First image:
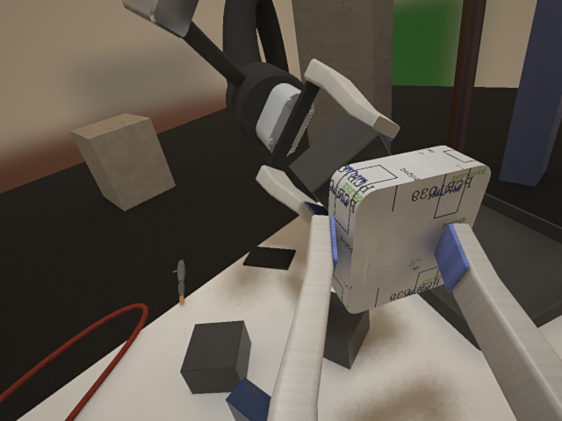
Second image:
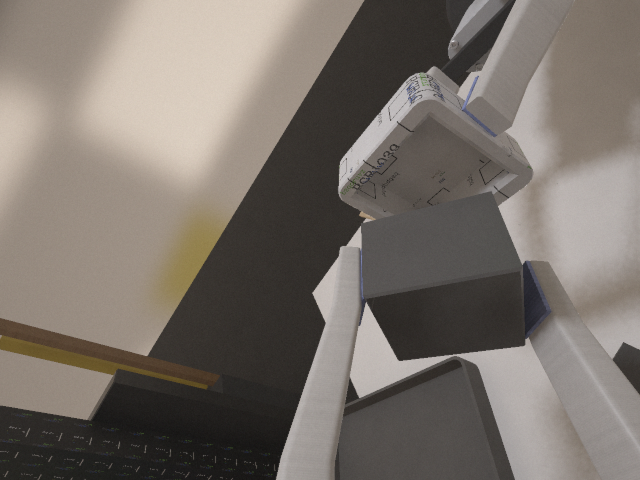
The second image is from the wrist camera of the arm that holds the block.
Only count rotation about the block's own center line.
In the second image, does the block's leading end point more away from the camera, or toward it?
Away

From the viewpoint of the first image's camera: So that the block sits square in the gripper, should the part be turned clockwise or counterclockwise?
Counterclockwise
